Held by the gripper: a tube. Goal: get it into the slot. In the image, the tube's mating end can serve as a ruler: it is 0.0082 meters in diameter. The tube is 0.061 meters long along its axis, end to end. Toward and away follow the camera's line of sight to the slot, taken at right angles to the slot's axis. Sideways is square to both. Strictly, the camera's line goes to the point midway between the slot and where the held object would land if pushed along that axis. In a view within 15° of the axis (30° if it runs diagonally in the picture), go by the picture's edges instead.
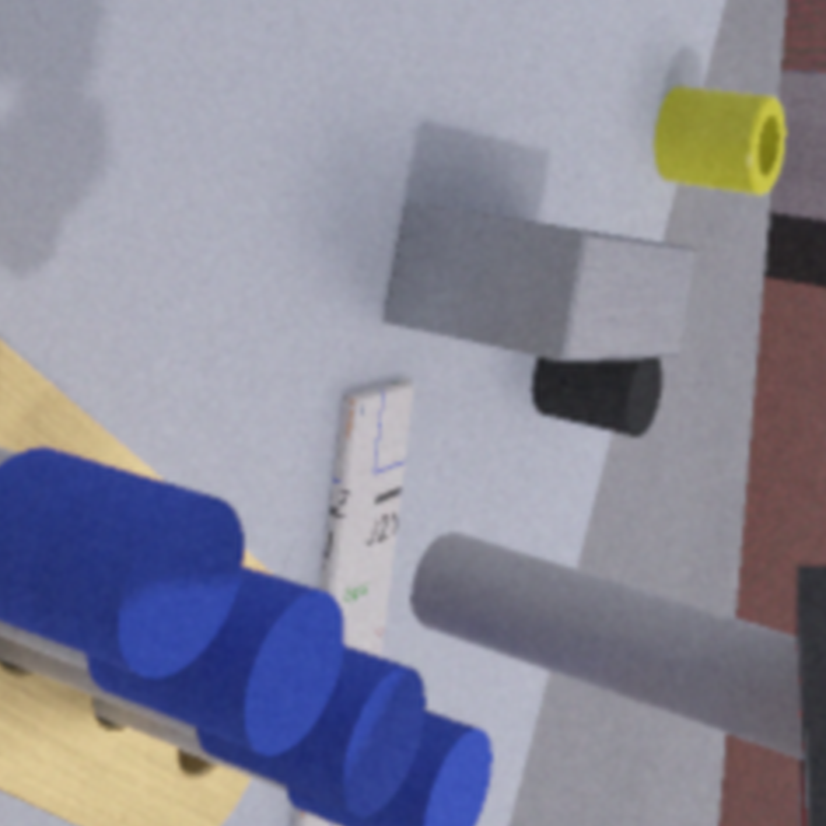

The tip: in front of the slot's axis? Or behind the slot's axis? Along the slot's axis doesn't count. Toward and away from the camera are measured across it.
In front
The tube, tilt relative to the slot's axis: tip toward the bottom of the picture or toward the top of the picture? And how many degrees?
Up, 0.9 degrees
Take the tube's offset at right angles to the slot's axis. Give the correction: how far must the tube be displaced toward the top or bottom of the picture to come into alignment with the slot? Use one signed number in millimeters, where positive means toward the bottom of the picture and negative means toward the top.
+17.1 mm
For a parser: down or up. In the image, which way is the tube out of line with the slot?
up
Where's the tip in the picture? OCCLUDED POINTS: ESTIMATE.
(434, 576)
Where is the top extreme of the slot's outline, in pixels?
(233, 673)
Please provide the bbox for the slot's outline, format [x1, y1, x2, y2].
[179, 673, 245, 774]
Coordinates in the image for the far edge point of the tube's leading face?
(450, 585)
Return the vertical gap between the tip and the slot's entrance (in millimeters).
24.1 mm
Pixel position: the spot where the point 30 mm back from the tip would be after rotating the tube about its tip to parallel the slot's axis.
(752, 673)
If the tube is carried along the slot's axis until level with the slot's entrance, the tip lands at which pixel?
(223, 512)
